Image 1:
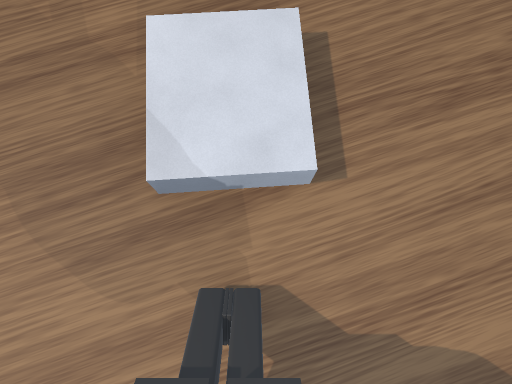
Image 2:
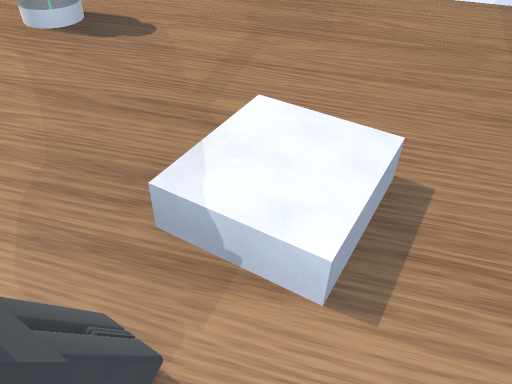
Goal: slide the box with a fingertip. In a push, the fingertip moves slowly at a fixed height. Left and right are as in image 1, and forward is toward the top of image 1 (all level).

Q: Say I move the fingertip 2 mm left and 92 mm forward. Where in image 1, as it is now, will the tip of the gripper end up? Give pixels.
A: (229, 116)

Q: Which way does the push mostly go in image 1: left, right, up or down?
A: up

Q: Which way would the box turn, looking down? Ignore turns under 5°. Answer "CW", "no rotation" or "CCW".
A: no rotation
